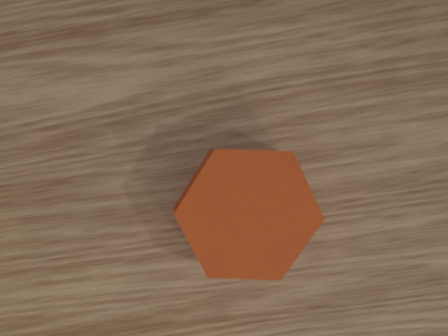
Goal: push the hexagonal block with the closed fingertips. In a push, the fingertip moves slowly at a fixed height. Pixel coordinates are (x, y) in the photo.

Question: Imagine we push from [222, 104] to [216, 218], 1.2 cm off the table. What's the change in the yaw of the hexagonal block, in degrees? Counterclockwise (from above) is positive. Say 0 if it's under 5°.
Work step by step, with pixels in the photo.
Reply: In the photo, it goes mostly down.
The center of mass is at [244, 212].
The push's line passes left of the center of mass.
Pushing down, left of the center of mass, turns it counterclockwise.
Answer: 22
